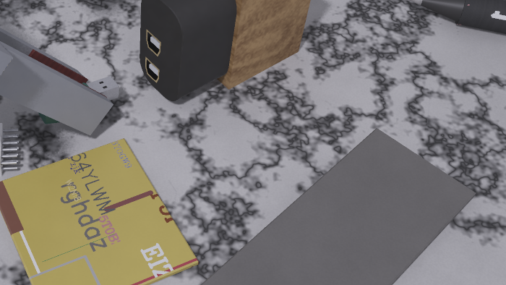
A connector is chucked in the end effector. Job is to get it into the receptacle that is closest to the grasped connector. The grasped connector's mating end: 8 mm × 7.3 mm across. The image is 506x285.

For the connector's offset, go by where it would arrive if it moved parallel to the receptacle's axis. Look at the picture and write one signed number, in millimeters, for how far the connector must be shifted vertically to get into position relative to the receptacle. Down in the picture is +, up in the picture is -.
+0.8 mm
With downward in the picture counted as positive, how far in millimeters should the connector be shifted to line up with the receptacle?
+0.8 mm
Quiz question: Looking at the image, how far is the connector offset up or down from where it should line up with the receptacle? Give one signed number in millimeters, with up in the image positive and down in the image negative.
+0.8 mm
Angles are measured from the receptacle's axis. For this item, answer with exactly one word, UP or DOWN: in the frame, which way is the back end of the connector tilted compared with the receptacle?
UP
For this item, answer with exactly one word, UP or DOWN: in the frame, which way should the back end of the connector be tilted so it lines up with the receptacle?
DOWN
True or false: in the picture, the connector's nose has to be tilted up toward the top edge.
True
